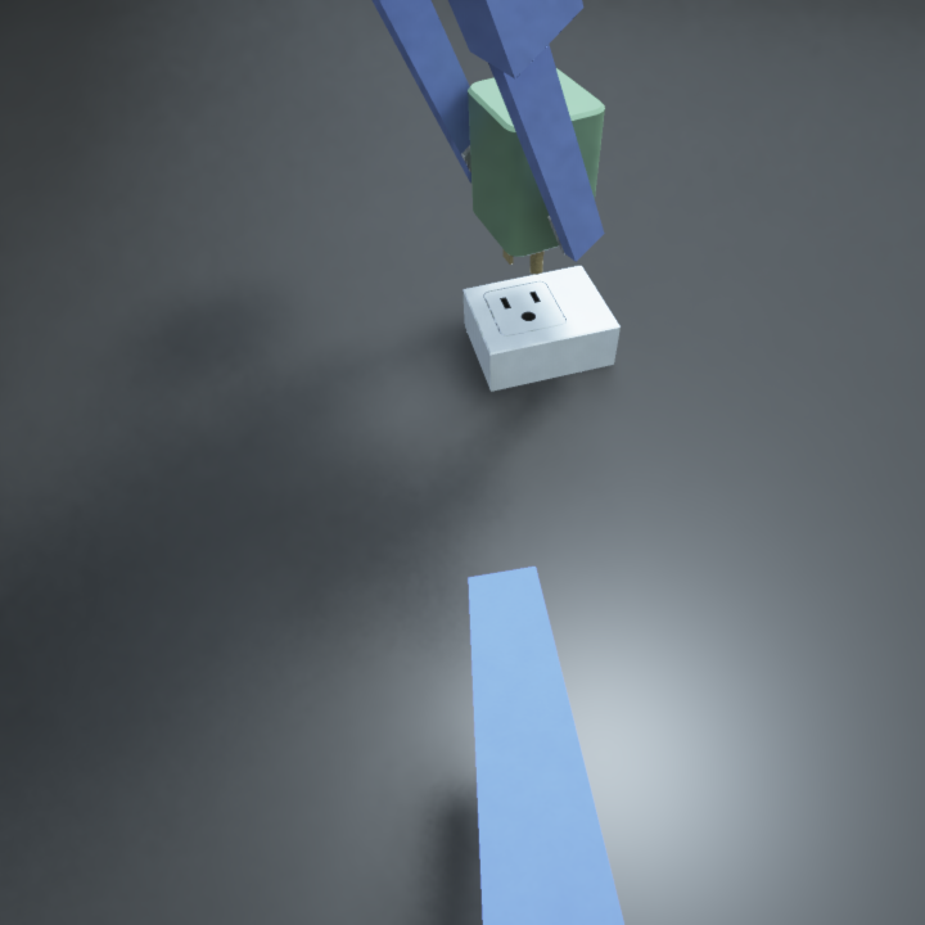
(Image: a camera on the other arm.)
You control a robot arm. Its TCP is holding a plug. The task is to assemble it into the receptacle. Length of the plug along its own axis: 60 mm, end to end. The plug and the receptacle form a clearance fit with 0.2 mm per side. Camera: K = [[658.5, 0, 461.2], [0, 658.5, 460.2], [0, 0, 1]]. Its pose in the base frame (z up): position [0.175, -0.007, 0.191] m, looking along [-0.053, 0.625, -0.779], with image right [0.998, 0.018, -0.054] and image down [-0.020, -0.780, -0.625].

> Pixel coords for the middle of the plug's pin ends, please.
[529, 263]
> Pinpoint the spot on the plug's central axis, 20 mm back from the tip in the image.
[530, 214]
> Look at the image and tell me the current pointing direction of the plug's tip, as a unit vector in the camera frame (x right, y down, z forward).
[0.05, 0.63, 0.78]
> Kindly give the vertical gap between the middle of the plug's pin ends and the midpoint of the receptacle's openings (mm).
23.5
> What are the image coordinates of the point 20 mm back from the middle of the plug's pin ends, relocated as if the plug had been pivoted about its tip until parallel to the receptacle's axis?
[530, 214]
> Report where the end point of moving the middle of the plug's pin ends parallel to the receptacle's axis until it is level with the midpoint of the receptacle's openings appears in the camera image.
[527, 313]
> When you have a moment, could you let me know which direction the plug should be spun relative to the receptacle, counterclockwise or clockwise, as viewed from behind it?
Clockwise
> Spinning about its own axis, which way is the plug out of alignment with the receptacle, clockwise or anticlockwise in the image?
It's out anticlockwise.
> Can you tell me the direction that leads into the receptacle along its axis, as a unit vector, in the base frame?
[0.00, 0.00, -1.00]
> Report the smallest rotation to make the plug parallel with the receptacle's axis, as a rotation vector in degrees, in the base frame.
[0, 0, 0]
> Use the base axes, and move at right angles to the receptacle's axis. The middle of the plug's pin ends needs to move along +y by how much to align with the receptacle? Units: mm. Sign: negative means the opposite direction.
3.9
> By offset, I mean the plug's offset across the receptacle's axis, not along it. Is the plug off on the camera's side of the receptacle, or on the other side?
the camera's side
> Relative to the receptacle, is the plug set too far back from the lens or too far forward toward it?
Too far forward toward the lens, 3.8 mm.
